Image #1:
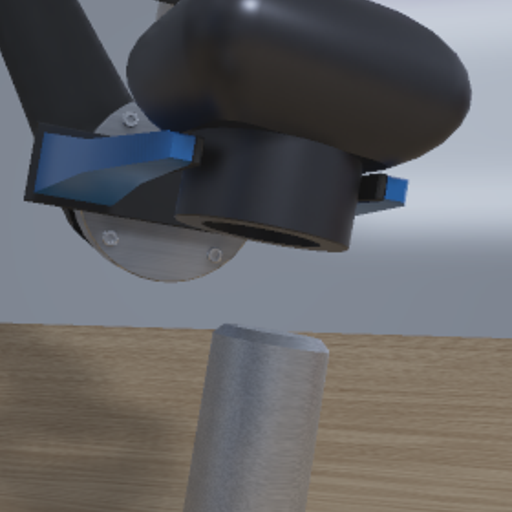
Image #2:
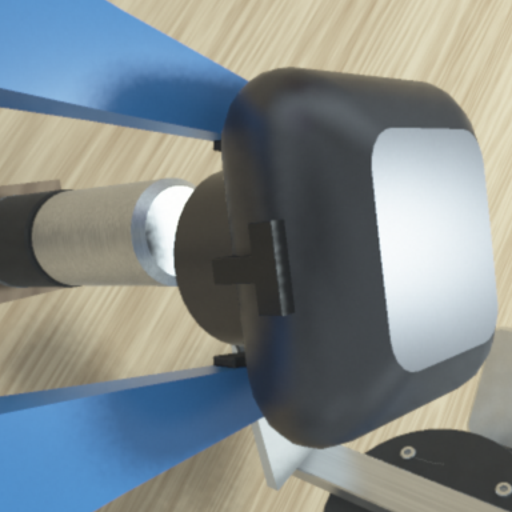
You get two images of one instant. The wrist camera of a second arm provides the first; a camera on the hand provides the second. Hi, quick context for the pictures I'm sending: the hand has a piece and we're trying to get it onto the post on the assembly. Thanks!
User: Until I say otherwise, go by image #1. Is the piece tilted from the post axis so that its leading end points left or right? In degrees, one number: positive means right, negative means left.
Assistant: -1
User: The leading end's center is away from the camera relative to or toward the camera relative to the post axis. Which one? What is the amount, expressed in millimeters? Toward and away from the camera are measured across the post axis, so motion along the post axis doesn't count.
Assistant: 1.8 mm toward
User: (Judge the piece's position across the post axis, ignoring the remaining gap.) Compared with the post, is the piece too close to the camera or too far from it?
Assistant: Too close
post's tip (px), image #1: (272, 331)
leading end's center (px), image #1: (260, 234)
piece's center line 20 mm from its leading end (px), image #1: (279, 135)
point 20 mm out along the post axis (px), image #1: (288, 230)
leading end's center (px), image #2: (243, 256)
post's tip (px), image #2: (182, 231)
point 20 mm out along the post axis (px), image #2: (250, 227)
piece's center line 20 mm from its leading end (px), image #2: (321, 251)
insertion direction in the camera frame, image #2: [-0.79, 0.02, 0.62]
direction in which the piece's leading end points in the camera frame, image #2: [-0.78, 0.05, 0.62]
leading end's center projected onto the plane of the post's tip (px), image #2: (183, 258)
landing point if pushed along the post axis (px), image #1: (245, 327)
